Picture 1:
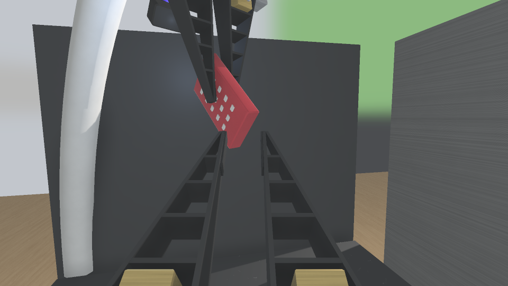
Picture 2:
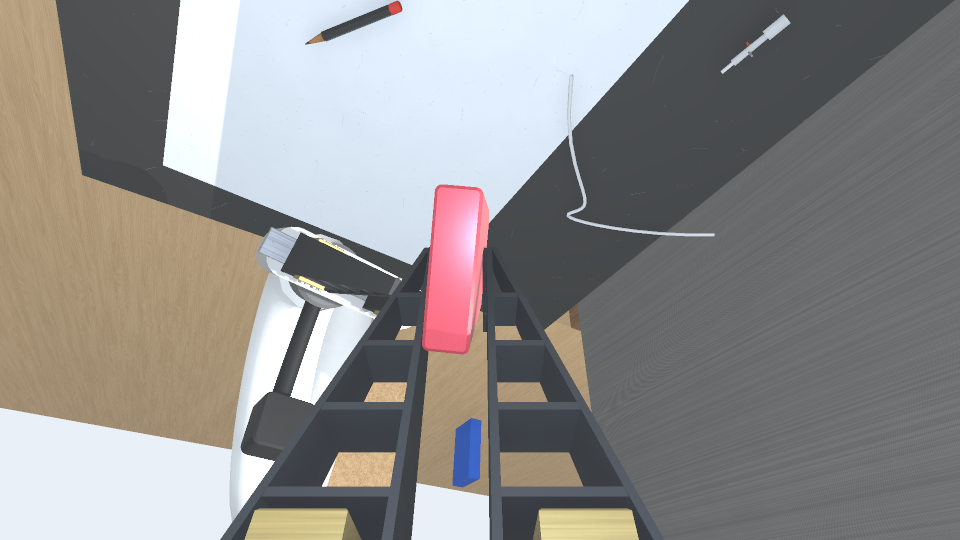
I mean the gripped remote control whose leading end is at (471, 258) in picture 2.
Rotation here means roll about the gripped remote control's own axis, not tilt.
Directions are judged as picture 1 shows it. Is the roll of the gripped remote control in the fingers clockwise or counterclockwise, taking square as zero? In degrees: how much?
Counterclockwise, 5°
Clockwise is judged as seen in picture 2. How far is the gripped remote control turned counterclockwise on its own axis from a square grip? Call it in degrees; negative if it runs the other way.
-5
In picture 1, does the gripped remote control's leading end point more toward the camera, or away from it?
Toward
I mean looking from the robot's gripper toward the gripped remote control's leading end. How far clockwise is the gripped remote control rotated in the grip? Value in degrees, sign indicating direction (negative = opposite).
5
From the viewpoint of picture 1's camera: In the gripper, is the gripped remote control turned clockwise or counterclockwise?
Counterclockwise
